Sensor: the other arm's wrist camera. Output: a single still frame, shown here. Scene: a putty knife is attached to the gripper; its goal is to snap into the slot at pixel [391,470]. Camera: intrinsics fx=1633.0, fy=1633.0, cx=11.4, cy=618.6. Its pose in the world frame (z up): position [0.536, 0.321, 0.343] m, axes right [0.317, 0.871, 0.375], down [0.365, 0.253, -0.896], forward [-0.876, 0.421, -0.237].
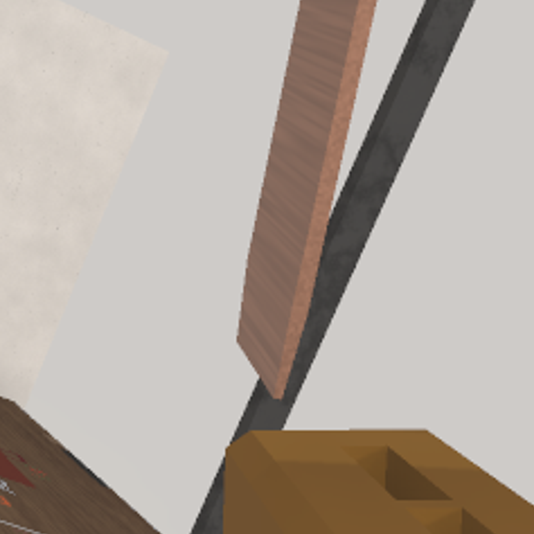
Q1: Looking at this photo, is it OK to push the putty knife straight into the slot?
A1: Not yet. Tilt the putty knife's tail end 10 deg to the left and 5 deg away from the viewer, pivoting on its leading end. Turn it 3 deg clockwise, as seen from its tail end. Shift the putty knife 0.0129 m to the right. Then slide it straight in.
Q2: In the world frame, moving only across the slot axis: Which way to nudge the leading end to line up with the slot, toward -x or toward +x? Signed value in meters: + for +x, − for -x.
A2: 0.0059
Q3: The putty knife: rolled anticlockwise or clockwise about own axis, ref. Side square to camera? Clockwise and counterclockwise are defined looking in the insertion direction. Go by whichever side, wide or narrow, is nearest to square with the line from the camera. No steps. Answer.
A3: anticlockwise
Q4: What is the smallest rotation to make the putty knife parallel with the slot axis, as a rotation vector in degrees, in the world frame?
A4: [6, -9, -3]
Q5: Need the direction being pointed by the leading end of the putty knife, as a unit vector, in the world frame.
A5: [-0.06, 0.27, -0.96]
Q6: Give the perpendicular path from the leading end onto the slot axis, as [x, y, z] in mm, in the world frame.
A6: [5.9, 10.4, 4.8]
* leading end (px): (257, 368)
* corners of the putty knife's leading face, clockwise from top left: (236, 342), (243, 343), (281, 399), (273, 397)
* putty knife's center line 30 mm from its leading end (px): (328, 34)
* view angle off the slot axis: 79 deg
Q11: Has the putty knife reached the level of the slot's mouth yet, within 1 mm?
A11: no
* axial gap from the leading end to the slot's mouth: 0.0094 m
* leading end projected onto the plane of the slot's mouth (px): (253, 467)
